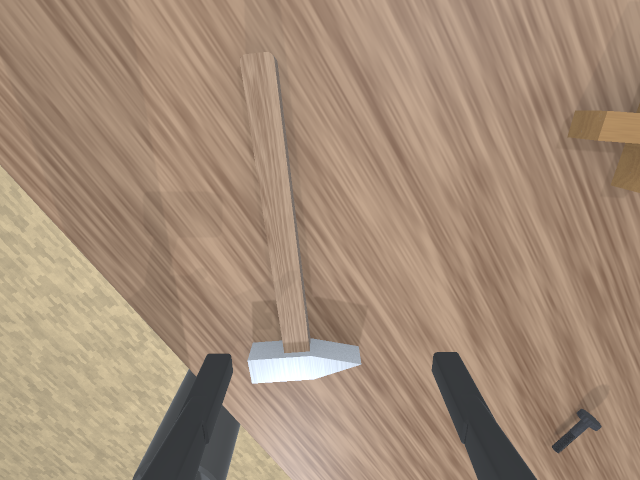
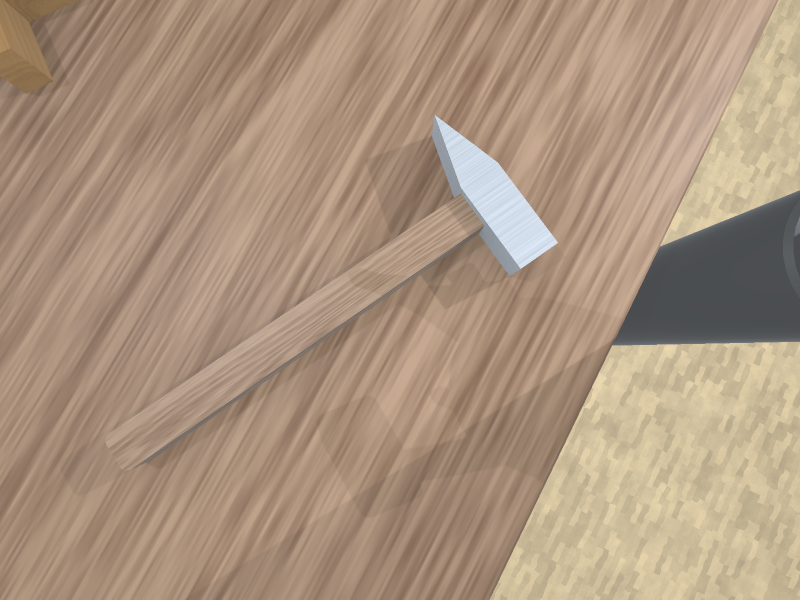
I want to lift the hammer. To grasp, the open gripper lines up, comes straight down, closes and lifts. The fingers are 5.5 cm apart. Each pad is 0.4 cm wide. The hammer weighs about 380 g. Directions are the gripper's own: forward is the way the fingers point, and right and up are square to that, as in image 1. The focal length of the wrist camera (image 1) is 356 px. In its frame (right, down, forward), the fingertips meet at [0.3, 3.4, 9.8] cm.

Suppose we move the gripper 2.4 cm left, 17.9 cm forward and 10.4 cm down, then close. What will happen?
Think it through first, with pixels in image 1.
Open fingertips: [266, 322] and [330, 322]
Their height above the table: 0.5 cm
Way in: clear.
The fingers overlap it by 1.3 cm from their tips.
Width at the pads: 2.1 cm
Once gripped, the pads press on it head-on.
Weight: about 380 g
Center of mass: [293, 342], 1.6 cm horizontally from the middle of where it's gripped
The pads can hold that.
Answer: It's held firmly, and lifts cleanly.

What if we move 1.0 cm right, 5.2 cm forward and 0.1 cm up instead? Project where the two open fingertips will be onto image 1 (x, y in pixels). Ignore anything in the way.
[286, 275] and [419, 274]
